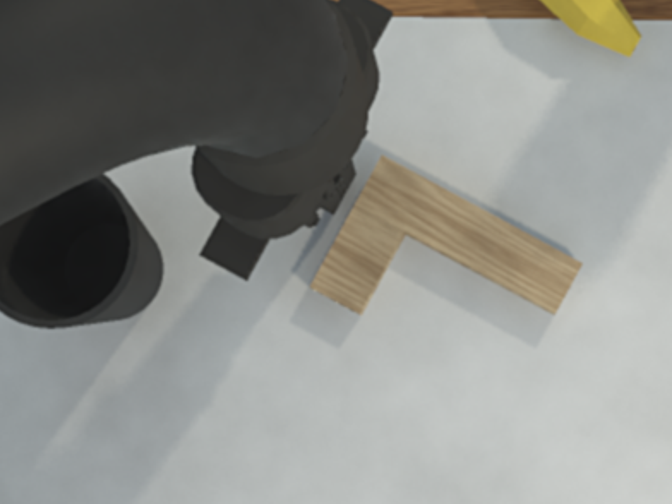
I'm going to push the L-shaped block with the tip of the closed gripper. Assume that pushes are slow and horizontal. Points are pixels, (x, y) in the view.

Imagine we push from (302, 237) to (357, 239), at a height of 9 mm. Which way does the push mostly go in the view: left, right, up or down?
right

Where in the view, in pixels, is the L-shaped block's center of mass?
(436, 243)

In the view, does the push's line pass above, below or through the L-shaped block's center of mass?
Through it

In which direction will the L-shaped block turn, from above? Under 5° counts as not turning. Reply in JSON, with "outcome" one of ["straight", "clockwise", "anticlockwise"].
{"outcome": "straight"}
